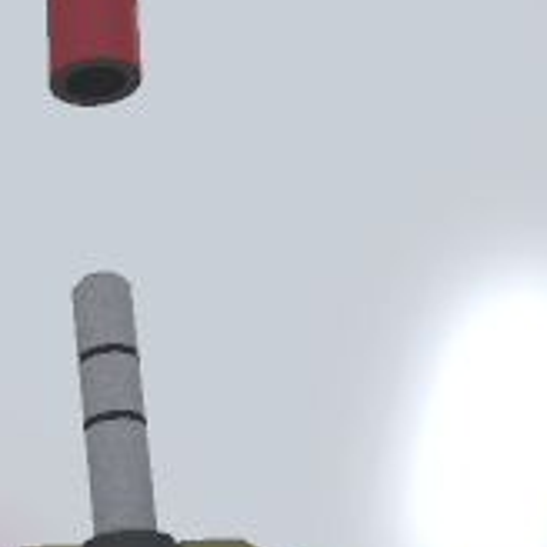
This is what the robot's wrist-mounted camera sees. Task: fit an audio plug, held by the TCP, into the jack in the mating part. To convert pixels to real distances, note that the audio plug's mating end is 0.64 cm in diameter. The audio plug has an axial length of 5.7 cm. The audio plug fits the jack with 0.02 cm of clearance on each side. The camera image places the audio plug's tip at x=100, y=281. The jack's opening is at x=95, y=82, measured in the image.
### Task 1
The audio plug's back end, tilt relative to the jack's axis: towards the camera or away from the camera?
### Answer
towards
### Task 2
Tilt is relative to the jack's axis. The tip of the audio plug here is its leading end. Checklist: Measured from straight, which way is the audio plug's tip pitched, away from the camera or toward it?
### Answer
The tip is pitched 4° away from the camera.
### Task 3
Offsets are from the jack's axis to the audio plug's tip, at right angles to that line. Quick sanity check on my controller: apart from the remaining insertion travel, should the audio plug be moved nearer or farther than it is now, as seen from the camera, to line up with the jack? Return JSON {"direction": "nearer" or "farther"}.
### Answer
{"direction": "nearer"}
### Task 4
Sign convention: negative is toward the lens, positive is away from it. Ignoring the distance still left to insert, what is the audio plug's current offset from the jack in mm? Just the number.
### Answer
3.7
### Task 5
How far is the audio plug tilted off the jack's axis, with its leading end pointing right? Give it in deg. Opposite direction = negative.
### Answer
-3
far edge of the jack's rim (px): x=95, y=98
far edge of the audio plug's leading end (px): x=101, y=290
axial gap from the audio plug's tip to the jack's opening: 21.9 mm
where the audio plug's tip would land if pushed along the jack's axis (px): x=92, y=100
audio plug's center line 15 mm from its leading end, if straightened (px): x=106, y=413
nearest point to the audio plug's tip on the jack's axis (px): x=103, y=266
